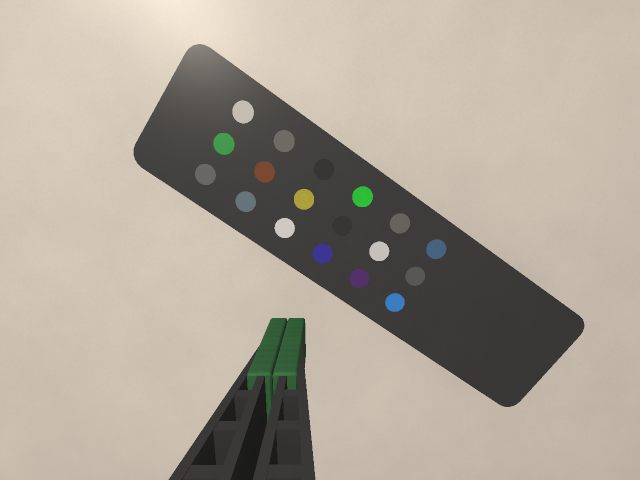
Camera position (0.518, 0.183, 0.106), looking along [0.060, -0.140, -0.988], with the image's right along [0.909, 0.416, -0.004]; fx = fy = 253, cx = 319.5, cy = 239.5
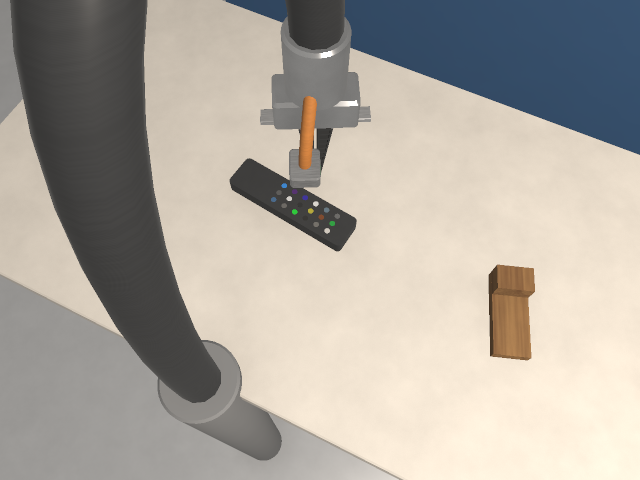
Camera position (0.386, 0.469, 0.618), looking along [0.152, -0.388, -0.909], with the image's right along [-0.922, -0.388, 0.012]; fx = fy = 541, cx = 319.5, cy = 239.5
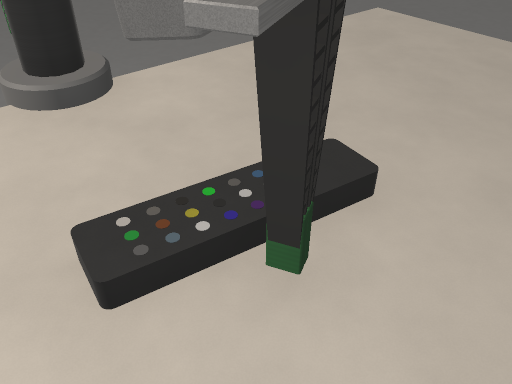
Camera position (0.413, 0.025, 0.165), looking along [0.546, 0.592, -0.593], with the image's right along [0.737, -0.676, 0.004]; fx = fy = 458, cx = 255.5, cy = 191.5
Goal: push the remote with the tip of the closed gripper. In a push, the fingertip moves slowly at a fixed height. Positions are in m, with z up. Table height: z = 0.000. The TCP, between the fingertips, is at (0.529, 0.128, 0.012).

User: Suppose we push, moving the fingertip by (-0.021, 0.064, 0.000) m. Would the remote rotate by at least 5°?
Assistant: Yes.
